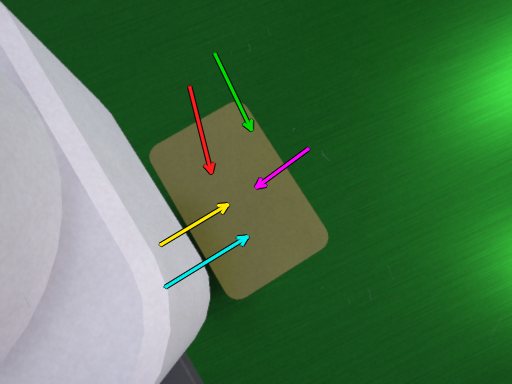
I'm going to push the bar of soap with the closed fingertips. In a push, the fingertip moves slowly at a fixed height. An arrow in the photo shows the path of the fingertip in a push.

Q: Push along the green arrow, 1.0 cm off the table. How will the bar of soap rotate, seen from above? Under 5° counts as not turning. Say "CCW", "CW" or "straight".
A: CW
